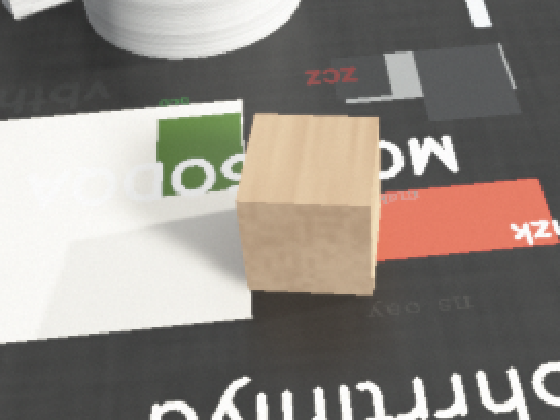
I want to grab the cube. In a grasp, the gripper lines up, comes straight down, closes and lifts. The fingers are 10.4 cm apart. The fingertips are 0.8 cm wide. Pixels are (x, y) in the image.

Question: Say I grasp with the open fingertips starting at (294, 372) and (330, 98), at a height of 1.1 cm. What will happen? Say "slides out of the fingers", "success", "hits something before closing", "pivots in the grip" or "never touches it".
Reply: success
